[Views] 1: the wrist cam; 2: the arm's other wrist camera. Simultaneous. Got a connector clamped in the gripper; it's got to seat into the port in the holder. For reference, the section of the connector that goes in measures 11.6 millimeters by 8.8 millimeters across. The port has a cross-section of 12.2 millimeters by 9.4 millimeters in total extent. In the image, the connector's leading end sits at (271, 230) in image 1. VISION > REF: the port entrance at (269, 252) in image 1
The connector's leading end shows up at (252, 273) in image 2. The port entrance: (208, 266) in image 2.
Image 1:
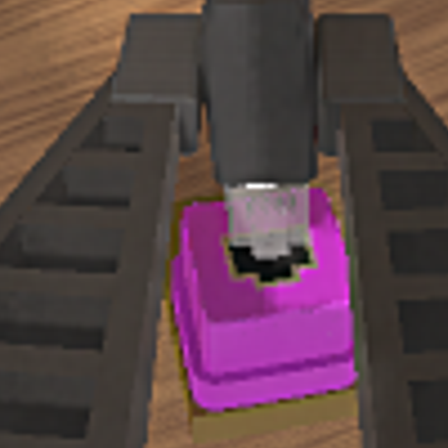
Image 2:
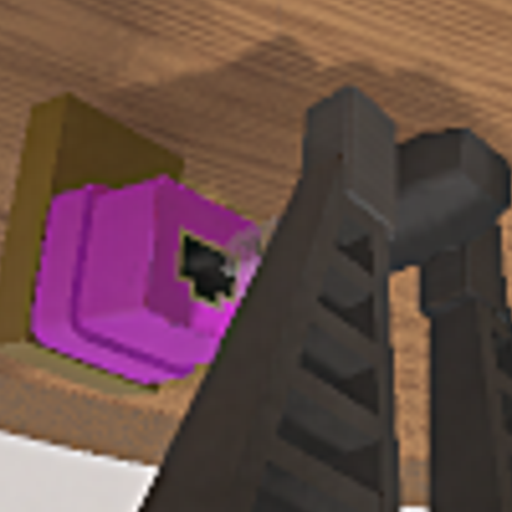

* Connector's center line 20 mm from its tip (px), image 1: (264, 133)
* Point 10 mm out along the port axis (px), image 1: (272, 214)
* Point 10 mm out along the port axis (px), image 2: (254, 255)
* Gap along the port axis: 11.0 mm
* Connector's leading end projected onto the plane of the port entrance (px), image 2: (202, 285)
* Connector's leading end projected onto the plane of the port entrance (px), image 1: (267, 271)
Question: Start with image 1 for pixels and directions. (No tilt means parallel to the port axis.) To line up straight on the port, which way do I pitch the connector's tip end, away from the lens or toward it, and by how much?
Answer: Away from the lens, 5°
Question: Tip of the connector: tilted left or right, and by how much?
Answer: Right by 6°
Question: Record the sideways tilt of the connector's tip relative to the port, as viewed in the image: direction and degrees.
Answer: Right, 6°
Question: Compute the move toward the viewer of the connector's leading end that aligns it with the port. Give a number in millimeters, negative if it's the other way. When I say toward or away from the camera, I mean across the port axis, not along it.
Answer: -3.8
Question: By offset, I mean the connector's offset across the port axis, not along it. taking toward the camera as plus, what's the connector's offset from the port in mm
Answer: +3.8 mm
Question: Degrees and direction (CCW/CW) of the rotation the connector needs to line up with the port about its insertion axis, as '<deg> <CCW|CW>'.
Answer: 13 CCW
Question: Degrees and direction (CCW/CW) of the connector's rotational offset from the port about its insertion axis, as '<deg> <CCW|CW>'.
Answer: 13 CW
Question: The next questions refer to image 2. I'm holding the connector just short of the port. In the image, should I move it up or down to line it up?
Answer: up
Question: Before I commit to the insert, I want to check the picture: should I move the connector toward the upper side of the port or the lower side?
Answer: Move it toward the upper side in the picture.
